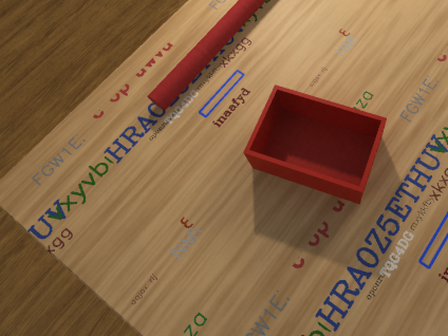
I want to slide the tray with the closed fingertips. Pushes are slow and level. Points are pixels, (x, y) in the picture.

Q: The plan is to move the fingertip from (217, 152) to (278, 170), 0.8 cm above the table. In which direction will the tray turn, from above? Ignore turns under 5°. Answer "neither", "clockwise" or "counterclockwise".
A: counterclockwise
